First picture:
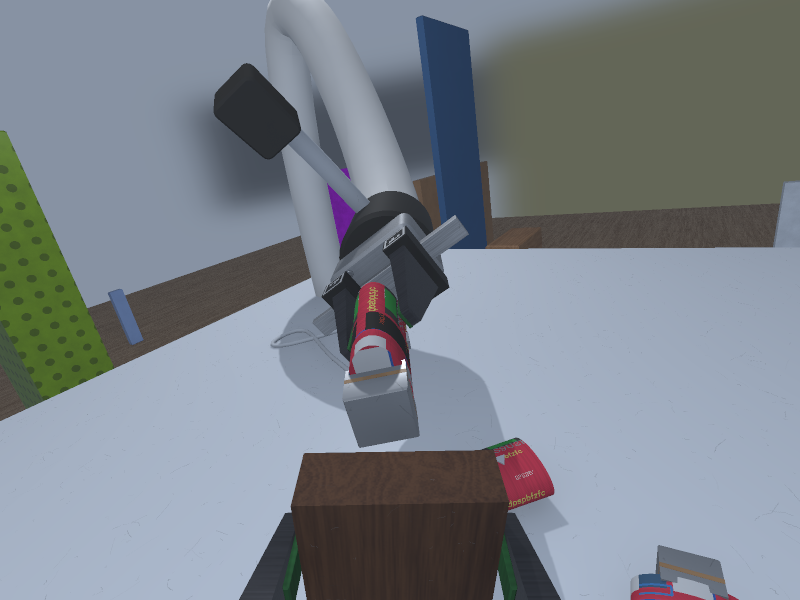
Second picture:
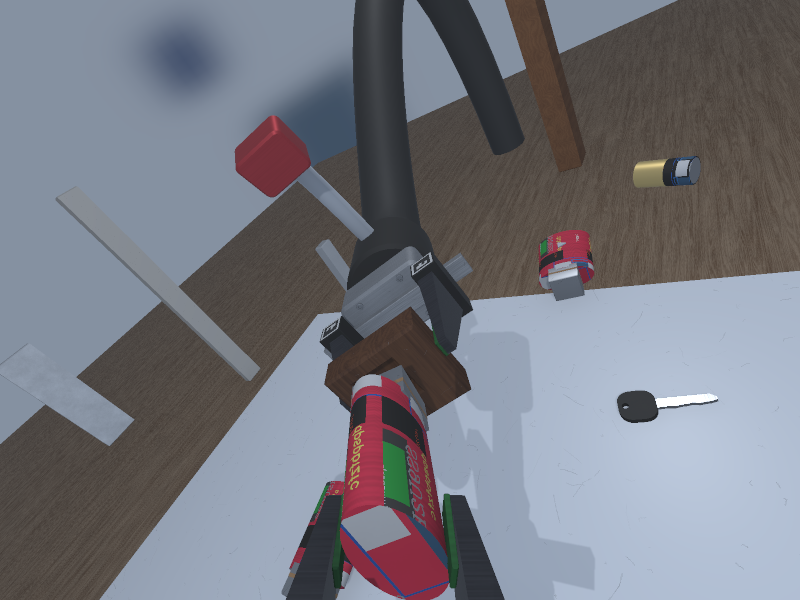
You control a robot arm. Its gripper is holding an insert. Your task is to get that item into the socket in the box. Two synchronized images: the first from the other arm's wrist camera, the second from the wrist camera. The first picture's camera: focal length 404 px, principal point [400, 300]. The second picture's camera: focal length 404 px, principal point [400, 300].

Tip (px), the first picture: [382, 420]
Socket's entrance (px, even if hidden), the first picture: [412, 497]
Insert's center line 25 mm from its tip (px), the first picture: [381, 377]
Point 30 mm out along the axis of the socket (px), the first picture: [408, 429]
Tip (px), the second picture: [389, 393]
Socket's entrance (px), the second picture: [387, 388]
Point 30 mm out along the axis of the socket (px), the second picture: [388, 432]
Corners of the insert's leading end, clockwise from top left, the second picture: [354, 385], [400, 365], [422, 401], [378, 420]
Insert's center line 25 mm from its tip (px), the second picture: [391, 435]
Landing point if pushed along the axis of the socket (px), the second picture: [388, 363]
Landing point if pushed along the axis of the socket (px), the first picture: [380, 471]
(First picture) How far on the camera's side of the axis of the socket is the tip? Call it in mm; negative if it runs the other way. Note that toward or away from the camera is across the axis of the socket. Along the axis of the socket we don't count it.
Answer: 11.8
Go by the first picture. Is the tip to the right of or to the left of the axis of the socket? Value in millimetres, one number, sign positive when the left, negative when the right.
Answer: 9.6
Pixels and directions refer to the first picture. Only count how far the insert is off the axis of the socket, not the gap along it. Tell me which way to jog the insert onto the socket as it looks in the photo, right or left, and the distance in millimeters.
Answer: Right, 9.6 millimeters
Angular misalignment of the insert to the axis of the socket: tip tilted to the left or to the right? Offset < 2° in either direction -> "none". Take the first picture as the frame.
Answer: none
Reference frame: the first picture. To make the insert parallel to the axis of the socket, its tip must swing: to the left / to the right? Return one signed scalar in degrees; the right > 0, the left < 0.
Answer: -2
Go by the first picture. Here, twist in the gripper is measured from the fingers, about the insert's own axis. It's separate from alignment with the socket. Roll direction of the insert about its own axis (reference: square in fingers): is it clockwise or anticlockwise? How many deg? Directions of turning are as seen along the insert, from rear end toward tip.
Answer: 27° anticlockwise
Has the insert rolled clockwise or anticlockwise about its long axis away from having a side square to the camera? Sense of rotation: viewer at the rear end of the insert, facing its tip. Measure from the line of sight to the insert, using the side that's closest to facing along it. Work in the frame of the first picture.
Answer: Clockwise
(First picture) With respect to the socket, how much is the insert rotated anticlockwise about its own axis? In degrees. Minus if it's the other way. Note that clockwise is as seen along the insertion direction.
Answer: -12
